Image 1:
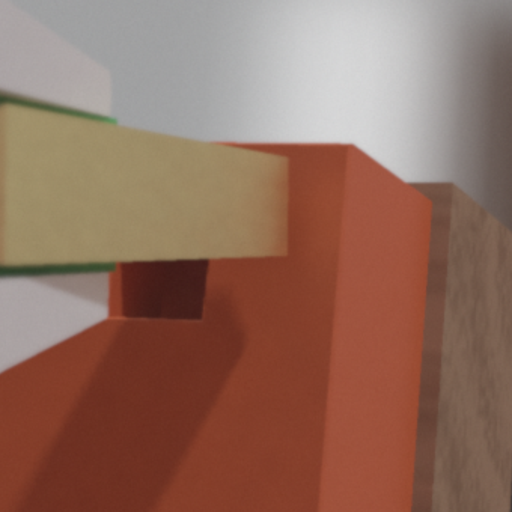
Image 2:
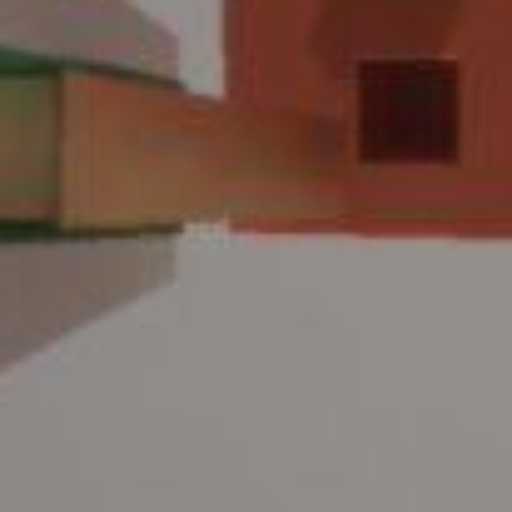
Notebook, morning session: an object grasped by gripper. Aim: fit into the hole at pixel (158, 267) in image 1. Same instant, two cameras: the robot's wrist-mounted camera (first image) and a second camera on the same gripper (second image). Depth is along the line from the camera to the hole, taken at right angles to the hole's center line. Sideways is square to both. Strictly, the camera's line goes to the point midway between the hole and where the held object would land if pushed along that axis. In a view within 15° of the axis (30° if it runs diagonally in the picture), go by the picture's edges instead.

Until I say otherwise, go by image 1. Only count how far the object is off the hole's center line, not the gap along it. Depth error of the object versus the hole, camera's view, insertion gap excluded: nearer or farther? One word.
nearer

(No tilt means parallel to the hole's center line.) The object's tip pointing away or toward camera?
away

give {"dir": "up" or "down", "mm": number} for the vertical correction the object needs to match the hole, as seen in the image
{"dir": "down", "mm": 8.7}

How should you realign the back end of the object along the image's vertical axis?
Tilt it up

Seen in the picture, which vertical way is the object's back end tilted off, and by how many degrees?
Down, 8°
